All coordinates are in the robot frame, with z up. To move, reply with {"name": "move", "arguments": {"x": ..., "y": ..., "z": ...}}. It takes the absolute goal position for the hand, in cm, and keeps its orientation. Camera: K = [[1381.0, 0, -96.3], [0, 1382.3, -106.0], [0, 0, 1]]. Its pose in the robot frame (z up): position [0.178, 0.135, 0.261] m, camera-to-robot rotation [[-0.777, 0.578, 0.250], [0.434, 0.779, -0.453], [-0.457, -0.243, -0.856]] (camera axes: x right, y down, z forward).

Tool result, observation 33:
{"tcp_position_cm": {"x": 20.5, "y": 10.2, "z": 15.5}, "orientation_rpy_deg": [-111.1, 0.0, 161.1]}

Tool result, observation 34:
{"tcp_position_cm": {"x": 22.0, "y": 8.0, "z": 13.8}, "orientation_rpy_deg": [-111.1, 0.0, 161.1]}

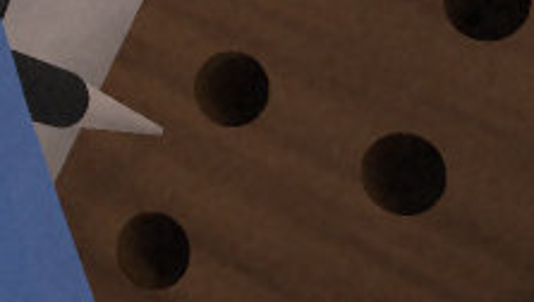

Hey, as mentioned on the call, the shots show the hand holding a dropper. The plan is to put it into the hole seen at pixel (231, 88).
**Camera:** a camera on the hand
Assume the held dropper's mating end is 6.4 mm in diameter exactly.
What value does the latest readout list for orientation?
[-111.1, 0.0, 161.1]
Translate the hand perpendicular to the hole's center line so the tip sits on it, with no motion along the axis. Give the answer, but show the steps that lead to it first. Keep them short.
Now at {"x": 22.0, "y": 8.0, "z": 13.8}
Move by {"x": -1.2, "y": 0.0, "z": 0.0}
x: 22.0 - 1.2 = 20.8
y: 8.0 + 0.0 = 8.0
z: 13.8 + 0.0 = 13.8
Final answer: {"name": "move", "arguments": {"x": 20.8, "y": 8.0, "z": 13.8}}
